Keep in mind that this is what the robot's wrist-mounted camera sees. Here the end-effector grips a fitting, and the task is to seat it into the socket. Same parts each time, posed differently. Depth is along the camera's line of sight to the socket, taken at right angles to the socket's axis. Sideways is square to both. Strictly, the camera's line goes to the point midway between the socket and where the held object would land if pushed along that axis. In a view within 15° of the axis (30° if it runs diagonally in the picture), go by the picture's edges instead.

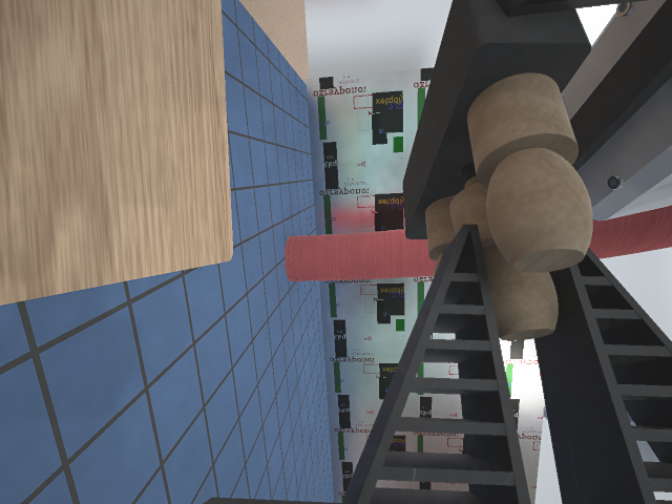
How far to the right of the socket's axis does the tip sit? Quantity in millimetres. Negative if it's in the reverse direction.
0.0
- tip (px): [478, 183]
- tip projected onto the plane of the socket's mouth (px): [476, 174]

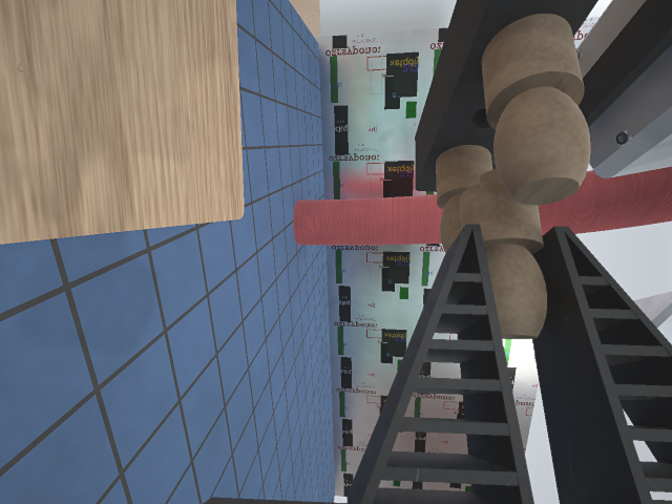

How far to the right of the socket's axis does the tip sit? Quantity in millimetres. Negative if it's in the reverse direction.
+0.2
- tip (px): [493, 176]
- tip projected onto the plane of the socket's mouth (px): [488, 118]

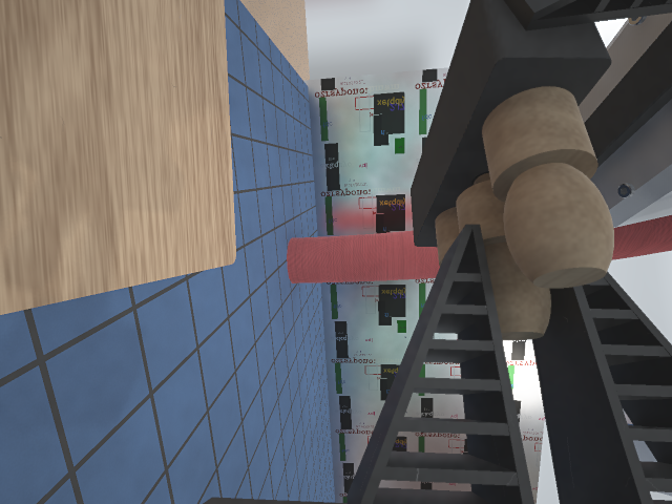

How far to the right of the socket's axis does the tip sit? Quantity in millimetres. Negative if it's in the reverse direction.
+0.1
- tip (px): [488, 180]
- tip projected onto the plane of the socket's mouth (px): [488, 180]

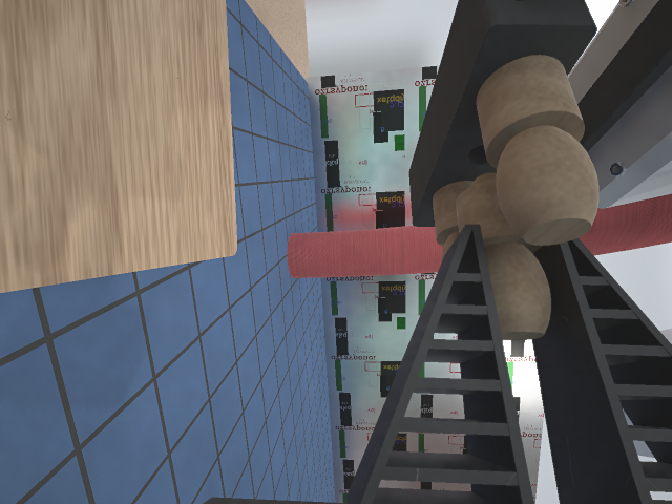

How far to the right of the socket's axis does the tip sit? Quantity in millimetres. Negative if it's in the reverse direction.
0.0
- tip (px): [487, 180]
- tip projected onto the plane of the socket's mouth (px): [483, 154]

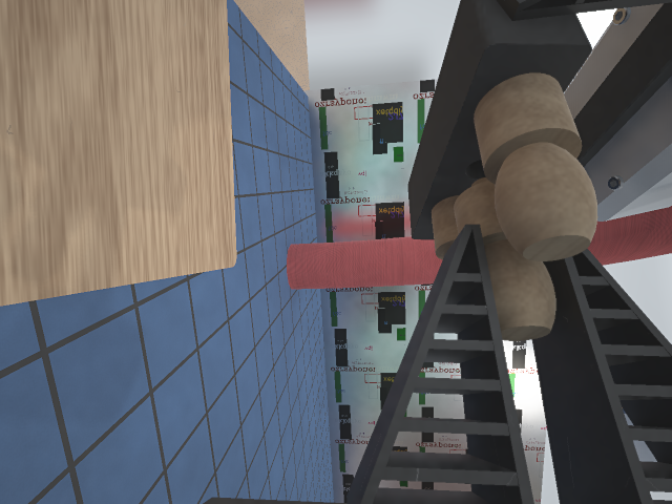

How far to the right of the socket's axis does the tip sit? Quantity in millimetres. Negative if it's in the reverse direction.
-0.1
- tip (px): [484, 186]
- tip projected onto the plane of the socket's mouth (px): [481, 169]

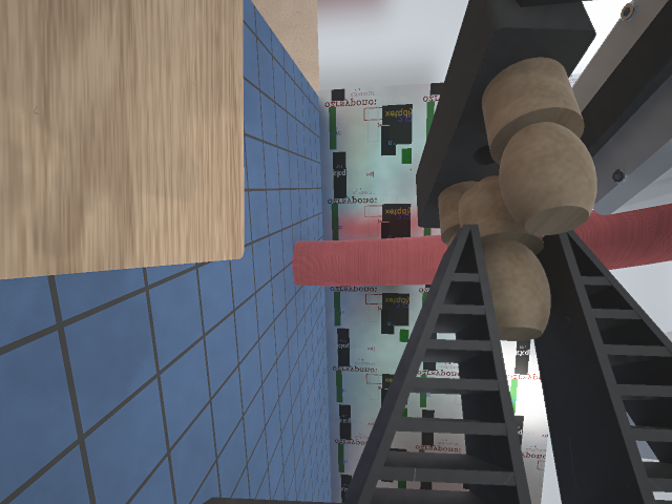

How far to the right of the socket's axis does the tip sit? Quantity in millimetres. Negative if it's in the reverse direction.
-0.4
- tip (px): [491, 184]
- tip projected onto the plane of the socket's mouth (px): [485, 151]

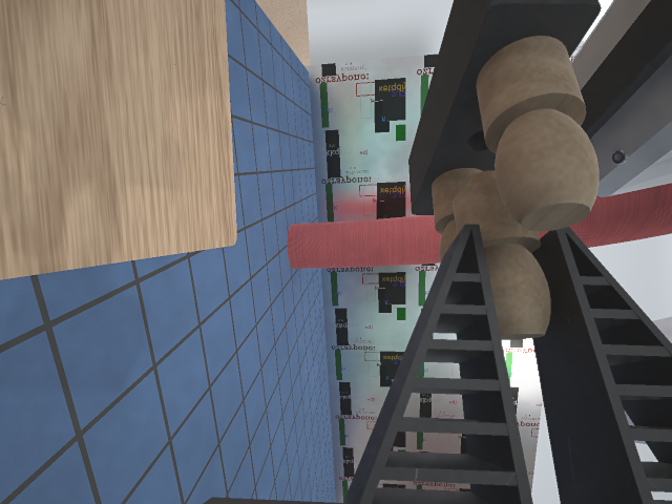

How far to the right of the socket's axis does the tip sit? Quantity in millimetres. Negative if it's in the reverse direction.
-1.3
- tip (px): [484, 178]
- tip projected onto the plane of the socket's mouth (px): [478, 144]
